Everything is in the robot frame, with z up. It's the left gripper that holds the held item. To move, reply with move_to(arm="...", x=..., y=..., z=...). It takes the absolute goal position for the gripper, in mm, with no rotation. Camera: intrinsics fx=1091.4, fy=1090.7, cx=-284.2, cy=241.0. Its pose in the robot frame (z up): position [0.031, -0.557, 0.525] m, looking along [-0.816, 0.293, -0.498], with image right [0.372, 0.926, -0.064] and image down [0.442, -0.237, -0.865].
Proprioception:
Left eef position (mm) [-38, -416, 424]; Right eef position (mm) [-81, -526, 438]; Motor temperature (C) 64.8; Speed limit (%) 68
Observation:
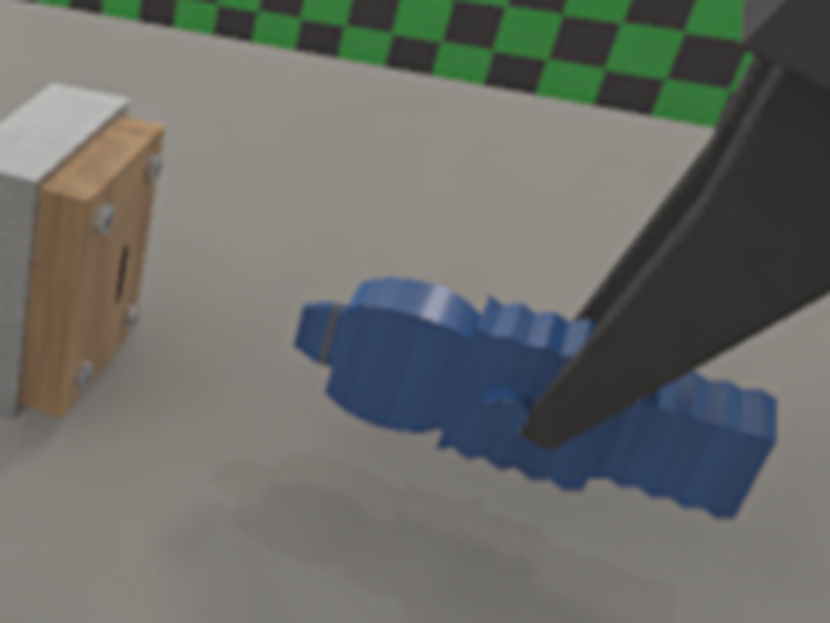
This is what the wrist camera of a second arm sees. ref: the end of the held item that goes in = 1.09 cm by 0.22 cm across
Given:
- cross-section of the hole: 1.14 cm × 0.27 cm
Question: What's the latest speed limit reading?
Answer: 68%
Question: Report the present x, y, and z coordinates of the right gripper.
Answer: [-81, -526, 438]
